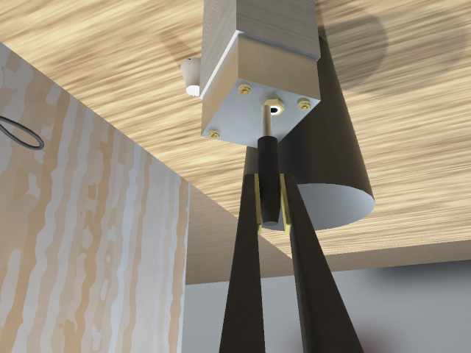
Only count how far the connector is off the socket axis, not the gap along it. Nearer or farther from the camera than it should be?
nearer
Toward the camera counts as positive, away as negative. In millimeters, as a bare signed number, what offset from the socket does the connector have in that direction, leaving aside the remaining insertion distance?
10
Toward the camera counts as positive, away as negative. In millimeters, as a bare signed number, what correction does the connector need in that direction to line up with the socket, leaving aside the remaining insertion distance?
-10
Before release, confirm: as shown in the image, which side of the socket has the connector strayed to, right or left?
Left
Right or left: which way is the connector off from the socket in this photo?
It's off to the left.
